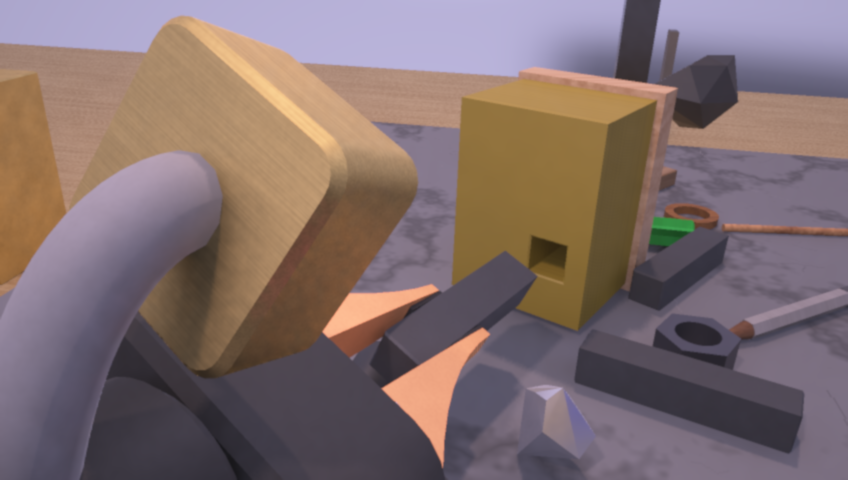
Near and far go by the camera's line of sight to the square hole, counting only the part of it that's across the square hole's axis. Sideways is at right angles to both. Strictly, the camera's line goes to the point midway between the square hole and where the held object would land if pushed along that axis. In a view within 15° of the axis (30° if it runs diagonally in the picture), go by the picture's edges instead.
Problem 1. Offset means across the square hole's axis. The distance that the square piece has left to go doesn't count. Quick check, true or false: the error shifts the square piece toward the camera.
True
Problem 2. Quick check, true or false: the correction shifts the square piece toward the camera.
False
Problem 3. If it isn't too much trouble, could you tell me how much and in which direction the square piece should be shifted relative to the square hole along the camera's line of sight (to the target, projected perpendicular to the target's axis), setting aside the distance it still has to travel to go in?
3 mm away from the camera
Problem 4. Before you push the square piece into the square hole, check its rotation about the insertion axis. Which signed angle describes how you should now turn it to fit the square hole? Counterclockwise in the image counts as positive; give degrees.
+23°
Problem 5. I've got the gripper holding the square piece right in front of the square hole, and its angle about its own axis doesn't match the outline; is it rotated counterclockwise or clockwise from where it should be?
It's rotated 23° clockwise from where it should be.
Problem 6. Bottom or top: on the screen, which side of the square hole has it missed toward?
top
